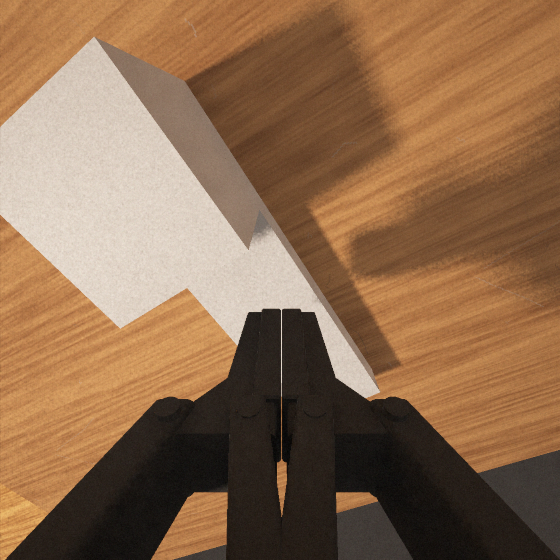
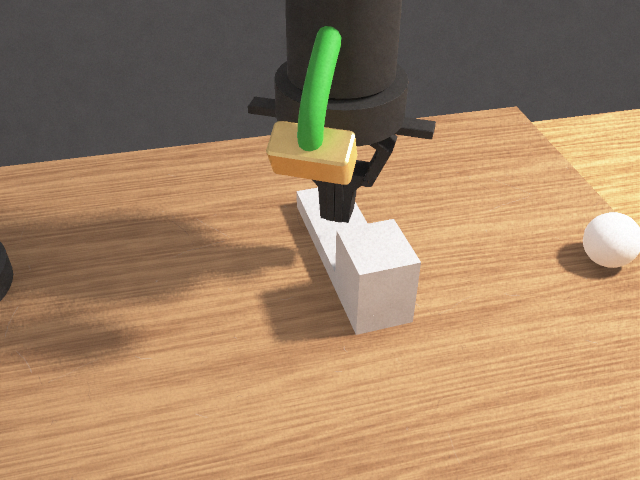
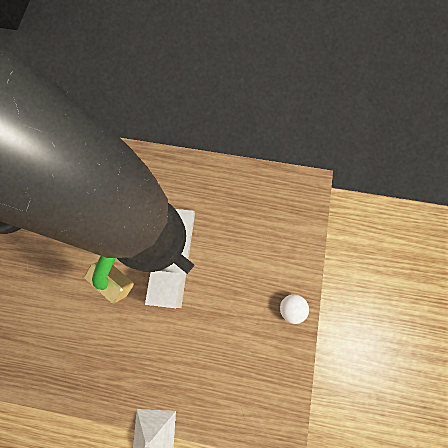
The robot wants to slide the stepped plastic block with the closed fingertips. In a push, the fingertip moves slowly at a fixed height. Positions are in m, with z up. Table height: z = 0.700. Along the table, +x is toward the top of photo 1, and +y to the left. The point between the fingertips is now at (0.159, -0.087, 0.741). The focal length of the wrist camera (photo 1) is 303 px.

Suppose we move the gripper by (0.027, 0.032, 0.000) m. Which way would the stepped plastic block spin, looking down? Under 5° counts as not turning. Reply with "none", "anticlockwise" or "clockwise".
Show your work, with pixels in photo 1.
The push goes from (281, 336) to (166, 257).
In photo 1, it goes mostly left.
The center of mass is at (219, 255). Projected to the push's height, it's at (205, 284).
The push's line passes through the center of mass.
Pushing left, through the center of mass, slides it with almost no turn.
Answer: none
